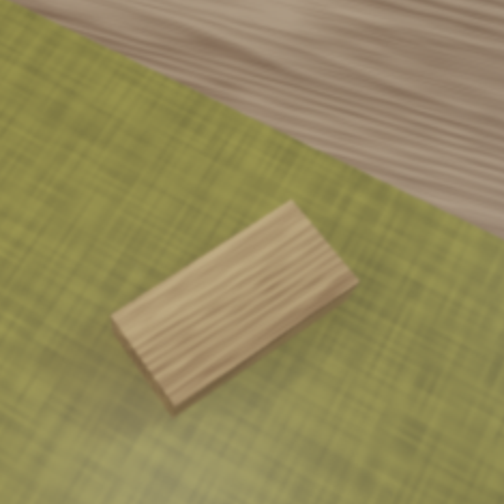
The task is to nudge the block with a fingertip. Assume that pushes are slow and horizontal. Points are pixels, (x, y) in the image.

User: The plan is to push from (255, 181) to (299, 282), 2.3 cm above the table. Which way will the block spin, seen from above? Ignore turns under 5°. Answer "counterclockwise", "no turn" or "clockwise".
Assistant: clockwise
